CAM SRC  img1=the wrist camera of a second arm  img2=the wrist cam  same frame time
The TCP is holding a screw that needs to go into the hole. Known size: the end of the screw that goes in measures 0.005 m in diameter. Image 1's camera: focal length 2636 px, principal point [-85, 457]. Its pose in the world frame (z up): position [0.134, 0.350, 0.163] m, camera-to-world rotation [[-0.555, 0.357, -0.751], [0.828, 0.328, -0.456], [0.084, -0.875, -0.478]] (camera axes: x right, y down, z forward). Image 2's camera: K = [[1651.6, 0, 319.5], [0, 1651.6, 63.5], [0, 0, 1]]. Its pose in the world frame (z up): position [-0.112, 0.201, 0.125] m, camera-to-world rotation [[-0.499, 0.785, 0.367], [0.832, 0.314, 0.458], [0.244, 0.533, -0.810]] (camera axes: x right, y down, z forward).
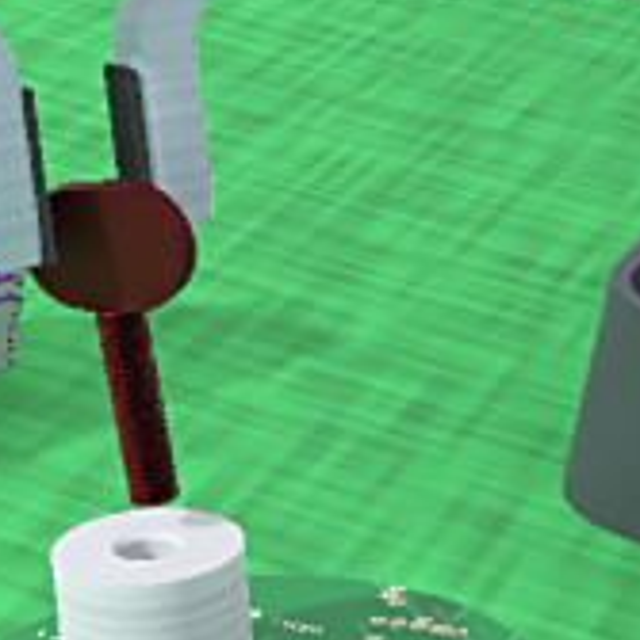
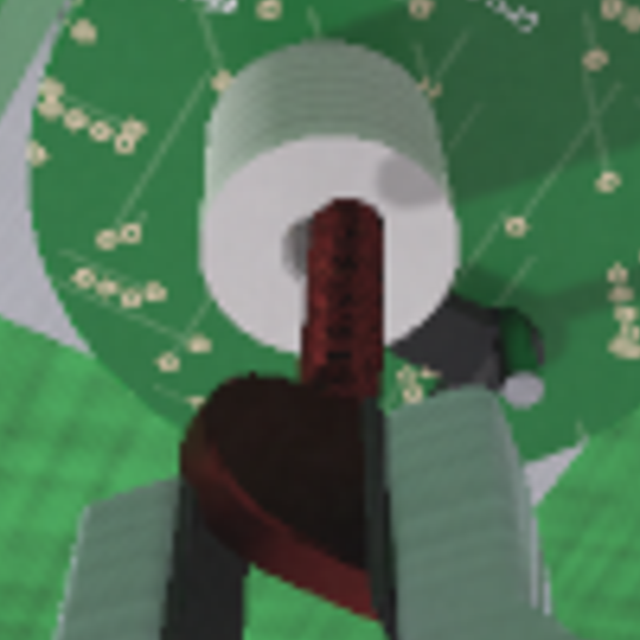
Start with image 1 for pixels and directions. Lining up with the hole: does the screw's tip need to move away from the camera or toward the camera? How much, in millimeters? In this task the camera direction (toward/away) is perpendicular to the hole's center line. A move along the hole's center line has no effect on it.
Toward, 3.9 mm
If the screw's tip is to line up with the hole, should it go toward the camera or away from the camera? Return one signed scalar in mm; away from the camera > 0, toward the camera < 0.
-3.9
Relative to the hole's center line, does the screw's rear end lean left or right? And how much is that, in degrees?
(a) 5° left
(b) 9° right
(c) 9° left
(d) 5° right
a
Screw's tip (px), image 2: [348, 226]
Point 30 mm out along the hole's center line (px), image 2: [351, 556]
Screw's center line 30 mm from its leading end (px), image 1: [99, 200]
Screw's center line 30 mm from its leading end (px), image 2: [330, 555]
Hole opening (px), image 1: [147, 545]
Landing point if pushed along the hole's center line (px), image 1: [158, 528]
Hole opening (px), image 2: [329, 250]
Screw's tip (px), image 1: [155, 497]
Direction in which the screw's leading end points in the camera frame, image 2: [0.05, -0.47, 0.88]
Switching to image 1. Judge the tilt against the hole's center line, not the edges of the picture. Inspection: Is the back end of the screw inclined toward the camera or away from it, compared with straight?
The back end is inclined 2° toward the camera.
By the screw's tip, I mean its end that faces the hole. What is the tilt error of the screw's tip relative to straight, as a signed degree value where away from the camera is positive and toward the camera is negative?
+2°
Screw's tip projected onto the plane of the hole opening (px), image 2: [345, 201]
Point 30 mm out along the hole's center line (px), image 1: [116, 240]
